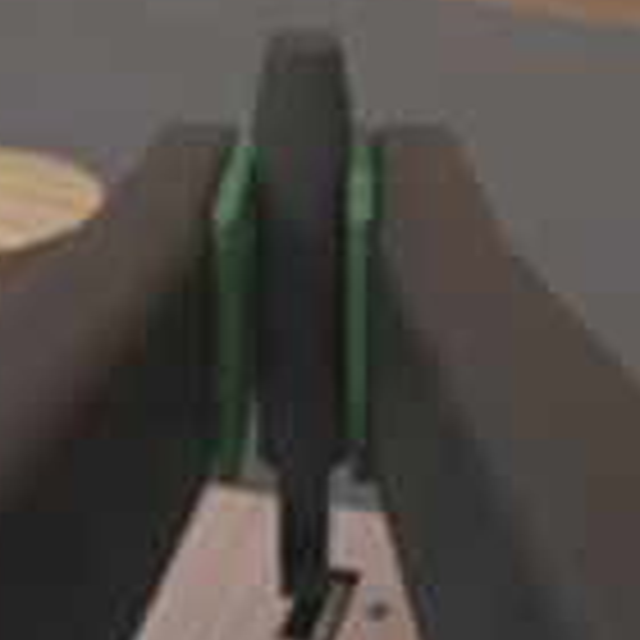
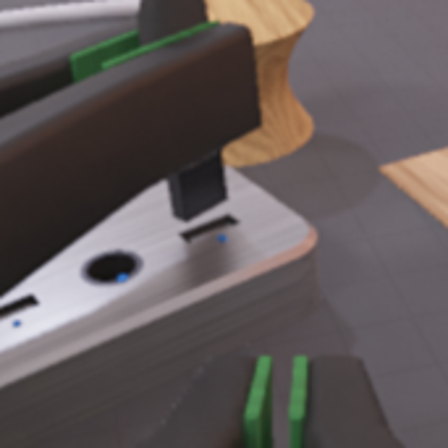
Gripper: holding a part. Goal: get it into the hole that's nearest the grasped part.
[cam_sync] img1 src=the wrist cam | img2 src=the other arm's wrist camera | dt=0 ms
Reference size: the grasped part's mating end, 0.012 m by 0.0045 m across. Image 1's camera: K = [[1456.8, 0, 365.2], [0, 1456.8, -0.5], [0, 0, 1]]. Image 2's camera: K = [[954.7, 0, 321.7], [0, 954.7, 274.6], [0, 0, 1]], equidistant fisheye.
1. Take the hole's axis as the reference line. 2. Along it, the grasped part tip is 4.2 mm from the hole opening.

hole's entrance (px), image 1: x=320, y=603
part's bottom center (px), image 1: x=306, y=562
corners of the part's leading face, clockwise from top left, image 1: x=285, y=528, x=333, y=528, x=329, y=600, x=277, y=600
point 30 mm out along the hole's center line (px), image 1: x=334, y=290
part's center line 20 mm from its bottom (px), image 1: x=305, y=352
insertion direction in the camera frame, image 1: [-0.05, 0.98, 0.17]
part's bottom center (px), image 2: x=201, y=209
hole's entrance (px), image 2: x=209, y=228
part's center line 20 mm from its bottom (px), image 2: x=187, y=119
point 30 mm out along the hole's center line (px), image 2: x=192, y=94
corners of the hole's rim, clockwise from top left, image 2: x=176, y=233, x=228, y=212, x=241, y=222, x=188, y=244
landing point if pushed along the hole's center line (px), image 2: x=203, y=226
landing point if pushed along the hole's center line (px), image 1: x=304, y=604
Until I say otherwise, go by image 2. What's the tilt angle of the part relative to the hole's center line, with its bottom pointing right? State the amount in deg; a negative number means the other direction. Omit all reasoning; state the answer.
1
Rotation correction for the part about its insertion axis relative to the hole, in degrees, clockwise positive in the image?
+13
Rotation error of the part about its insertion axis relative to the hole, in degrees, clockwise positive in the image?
-13
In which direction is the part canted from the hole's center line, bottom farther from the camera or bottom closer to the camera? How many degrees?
2° closer
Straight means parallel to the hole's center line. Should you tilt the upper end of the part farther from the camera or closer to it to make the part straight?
closer
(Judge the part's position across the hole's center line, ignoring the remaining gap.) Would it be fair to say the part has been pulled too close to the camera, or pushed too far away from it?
pushed
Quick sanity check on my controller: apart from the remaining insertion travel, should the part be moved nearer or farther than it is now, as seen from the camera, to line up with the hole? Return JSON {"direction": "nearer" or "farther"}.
{"direction": "nearer"}
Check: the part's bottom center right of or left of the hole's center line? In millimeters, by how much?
1.1 mm left
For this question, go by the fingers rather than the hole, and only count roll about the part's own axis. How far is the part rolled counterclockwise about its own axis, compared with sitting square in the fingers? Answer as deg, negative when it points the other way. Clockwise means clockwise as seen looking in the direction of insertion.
0
